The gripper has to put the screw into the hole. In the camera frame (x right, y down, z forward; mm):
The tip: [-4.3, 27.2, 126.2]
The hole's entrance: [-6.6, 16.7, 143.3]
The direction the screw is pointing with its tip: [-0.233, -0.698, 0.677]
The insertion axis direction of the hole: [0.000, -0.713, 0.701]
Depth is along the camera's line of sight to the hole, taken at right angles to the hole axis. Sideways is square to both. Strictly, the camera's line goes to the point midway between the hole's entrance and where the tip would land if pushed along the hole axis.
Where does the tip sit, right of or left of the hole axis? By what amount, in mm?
2.1 mm right
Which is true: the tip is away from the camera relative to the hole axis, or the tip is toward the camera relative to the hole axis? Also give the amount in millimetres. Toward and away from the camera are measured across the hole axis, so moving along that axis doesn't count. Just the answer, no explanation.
4.9 mm toward
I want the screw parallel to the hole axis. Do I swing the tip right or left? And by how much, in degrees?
13° right
